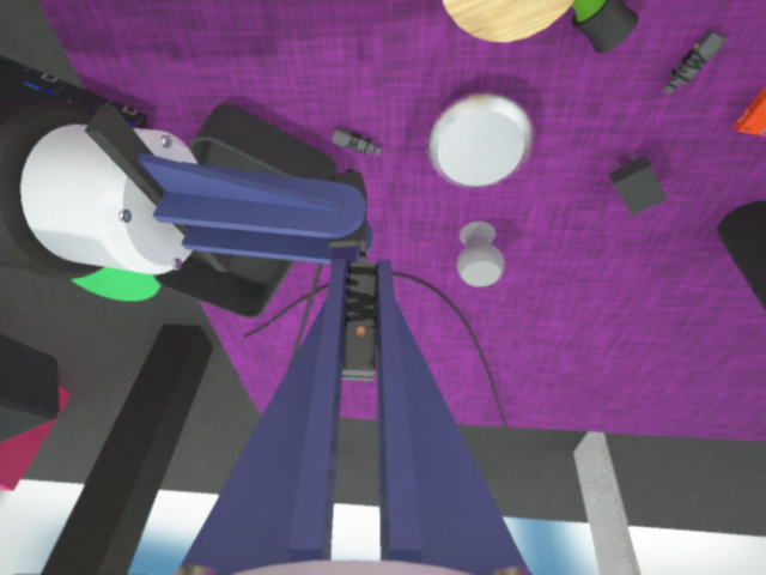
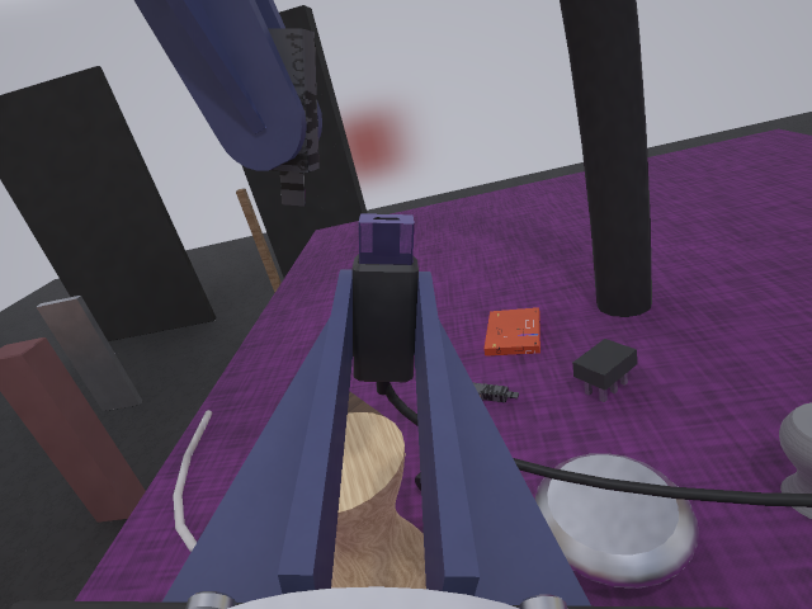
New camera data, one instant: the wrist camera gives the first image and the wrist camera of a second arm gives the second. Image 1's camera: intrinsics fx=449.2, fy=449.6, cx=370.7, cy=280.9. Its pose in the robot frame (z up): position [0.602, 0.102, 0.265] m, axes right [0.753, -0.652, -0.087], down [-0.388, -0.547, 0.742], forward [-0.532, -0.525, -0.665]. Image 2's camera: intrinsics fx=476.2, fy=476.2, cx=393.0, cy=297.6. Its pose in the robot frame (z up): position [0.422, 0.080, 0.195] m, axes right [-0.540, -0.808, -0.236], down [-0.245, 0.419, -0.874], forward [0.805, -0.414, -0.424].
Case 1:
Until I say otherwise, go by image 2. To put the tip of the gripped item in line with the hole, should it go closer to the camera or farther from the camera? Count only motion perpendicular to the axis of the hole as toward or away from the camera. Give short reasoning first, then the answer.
Image 2: tip at [294, 204], hole at [386, 218]
Image 1: tip at [363, 245], hole at [346, 281]
Let g be the gap along the axis, d the offset away from image 2's camera, and s the offset to the right in image 2
s ≈ -21.7 mm
In image 2 it looks 2.9 mm out along the axis: 0.97 g + 0.24 d + 0.02 s = 2.9
In image 1 it looks 4.4 mm across the axis (right is positive): 0.95 d + 0.31 s = 4.4
Solving: g = 0.5 mm, d = 11.7 mm
Answer: closer

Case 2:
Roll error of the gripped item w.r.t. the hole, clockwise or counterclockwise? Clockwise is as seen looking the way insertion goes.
clockwise

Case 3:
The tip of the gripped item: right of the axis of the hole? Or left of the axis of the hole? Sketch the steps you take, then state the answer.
Tip at [294, 204], hole at [386, 218]
Gap along the axis ≈ 0.6 mm
Pushed straight in, it lands at [294, 207]
Its miss has a component of 91.4 px left
Scale that way ≈ 4.21 px/mm
Offset = 91.4 / 4.21 = 21.7 mm
Answer: left
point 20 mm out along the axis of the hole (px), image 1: [344, 337]
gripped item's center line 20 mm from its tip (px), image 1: [360, 309]
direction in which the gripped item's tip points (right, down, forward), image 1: [0.02, -0.89, 0.45]
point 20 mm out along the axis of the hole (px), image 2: [388, 126]
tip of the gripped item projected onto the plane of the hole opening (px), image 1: [363, 243]

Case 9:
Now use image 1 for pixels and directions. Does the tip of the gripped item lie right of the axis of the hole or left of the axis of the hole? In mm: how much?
4.8 mm right
